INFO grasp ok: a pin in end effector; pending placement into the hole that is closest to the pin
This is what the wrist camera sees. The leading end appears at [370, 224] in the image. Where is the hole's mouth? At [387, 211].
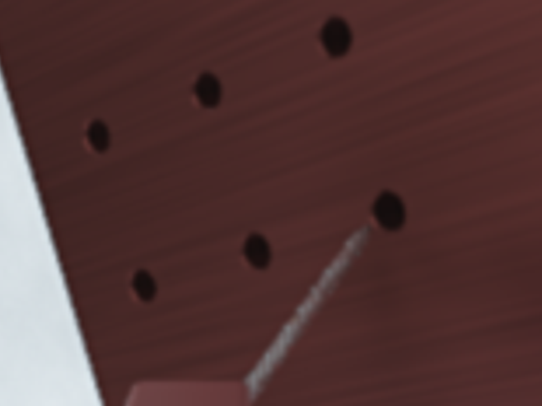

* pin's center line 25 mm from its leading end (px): [271, 361]
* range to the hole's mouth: 17.1 cm
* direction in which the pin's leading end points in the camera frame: [0.48, -0.62, 0.62]
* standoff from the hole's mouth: 1.1 mm
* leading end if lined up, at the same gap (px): [382, 213]
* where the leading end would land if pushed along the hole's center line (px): [376, 223]
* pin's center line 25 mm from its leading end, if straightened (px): [241, 265]
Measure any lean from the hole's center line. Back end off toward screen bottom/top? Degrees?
Toward screen bottom, 27°
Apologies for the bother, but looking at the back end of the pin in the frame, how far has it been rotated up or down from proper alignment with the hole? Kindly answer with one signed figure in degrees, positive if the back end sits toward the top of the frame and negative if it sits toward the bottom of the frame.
-27°
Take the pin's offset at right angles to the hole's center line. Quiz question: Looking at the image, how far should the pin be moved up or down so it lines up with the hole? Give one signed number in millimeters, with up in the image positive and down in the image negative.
+0.9 mm
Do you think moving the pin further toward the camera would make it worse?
No
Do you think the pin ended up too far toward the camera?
No
